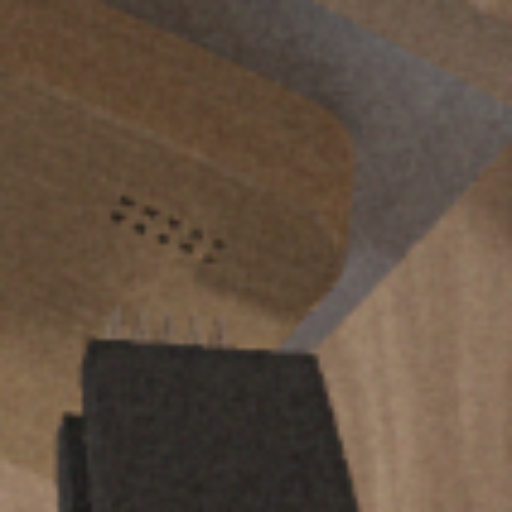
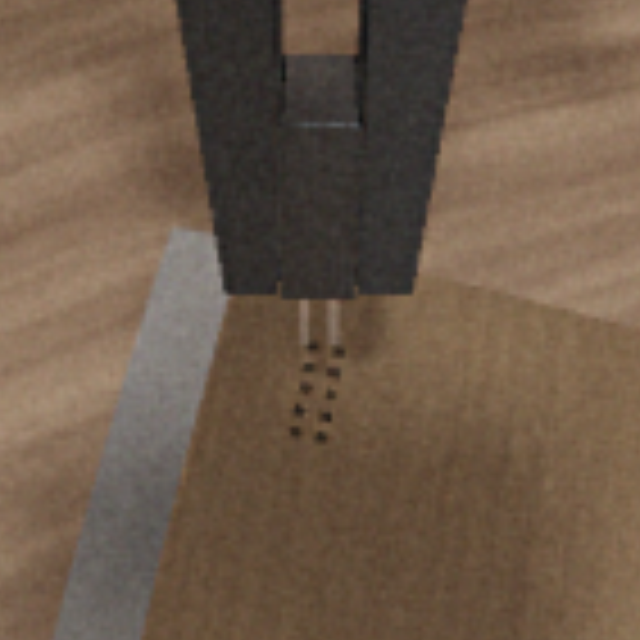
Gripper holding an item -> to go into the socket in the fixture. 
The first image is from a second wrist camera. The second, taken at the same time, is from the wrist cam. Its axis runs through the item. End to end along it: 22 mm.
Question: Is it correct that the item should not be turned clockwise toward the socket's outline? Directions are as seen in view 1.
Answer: No

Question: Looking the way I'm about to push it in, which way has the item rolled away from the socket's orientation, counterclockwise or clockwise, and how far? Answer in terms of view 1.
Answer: Counterclockwise, 9°.

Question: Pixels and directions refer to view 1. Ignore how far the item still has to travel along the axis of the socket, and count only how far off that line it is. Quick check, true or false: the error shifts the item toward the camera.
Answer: True

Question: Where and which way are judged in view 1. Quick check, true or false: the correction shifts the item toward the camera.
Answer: False

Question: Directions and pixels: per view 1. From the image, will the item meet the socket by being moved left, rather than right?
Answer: Yes

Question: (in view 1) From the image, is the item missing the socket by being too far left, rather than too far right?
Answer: No

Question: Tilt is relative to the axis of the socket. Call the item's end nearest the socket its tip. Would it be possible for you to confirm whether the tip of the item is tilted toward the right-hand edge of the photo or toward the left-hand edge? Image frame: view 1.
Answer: It is tilted toward the left-hand edge.

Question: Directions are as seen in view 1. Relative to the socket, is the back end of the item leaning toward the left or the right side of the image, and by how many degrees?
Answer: Toward the right side, 19 degrees

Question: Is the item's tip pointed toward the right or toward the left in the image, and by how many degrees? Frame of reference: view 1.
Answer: Toward the left, 19°
